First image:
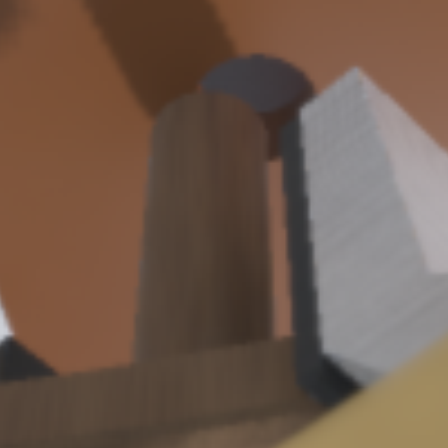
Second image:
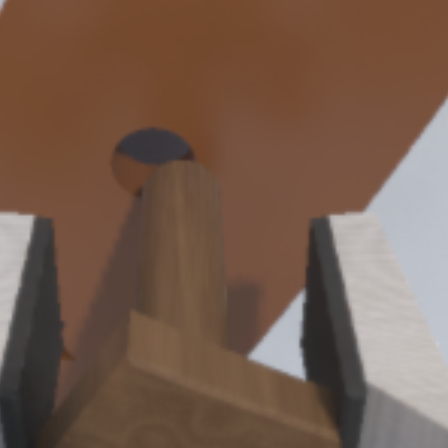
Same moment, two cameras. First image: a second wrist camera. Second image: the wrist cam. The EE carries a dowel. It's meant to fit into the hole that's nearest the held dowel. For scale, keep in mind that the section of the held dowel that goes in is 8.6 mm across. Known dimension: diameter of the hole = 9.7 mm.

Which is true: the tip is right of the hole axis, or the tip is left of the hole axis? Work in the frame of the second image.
Right
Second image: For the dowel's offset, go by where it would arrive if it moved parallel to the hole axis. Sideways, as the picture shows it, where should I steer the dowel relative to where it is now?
Further left
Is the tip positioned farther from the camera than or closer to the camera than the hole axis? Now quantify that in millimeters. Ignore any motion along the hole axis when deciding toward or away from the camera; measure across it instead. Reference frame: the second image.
1.7 mm farther
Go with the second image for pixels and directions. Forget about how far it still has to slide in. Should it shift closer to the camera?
Yes
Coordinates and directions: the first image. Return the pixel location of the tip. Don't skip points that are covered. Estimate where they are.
(208,136)
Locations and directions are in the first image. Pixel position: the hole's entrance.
(255,110)
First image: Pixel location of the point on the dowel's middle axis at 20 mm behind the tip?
(205,299)
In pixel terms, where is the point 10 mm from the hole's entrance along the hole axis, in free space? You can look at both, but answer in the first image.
(258,181)
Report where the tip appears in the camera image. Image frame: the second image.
(181,189)
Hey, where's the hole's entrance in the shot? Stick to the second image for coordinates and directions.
(153,164)
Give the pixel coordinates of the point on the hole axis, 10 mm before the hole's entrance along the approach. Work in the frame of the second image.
(151,213)
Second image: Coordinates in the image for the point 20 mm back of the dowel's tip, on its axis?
(181,301)
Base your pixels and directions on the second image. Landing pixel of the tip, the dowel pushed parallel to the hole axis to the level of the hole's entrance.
(181,178)
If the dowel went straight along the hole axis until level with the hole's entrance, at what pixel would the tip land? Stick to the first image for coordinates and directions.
(208,119)
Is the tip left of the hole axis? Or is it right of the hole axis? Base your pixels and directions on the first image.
Left
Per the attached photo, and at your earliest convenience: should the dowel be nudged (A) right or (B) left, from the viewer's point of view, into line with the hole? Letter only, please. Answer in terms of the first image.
A
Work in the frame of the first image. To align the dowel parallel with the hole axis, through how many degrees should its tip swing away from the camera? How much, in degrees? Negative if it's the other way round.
0
